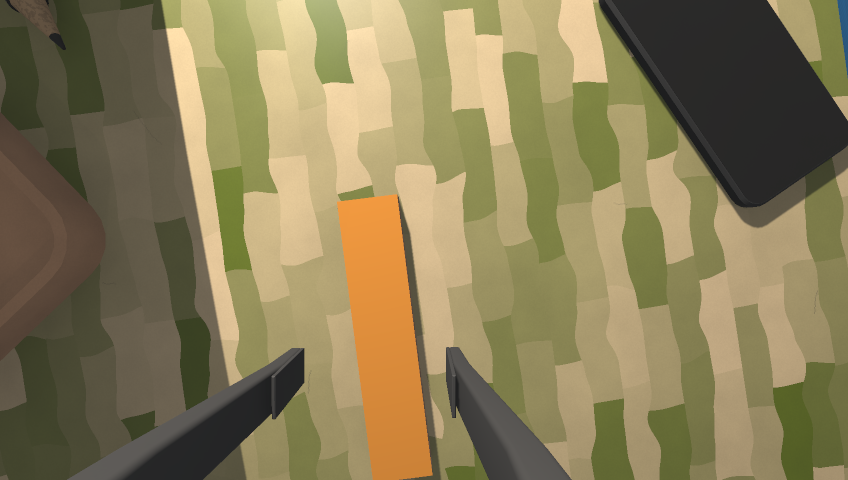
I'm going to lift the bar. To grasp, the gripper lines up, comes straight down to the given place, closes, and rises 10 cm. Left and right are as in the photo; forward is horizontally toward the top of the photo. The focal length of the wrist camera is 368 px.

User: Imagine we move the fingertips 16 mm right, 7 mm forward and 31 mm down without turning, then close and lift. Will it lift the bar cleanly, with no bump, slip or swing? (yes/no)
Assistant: no

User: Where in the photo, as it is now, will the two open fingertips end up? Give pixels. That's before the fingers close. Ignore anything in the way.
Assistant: (354, 329) and (472, 328)

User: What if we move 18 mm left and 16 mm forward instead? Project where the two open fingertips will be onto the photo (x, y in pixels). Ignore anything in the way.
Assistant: (262, 327) and (403, 326)

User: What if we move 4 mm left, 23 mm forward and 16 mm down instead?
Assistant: (306, 305) and (435, 305)

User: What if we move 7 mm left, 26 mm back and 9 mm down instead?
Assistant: (295, 415) and (428, 415)

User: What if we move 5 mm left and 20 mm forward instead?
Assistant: (293, 319) and (435, 319)

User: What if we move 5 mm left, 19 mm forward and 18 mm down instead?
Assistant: (306, 312) and (433, 312)

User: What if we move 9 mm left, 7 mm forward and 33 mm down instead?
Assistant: (307, 329) and (424, 328)
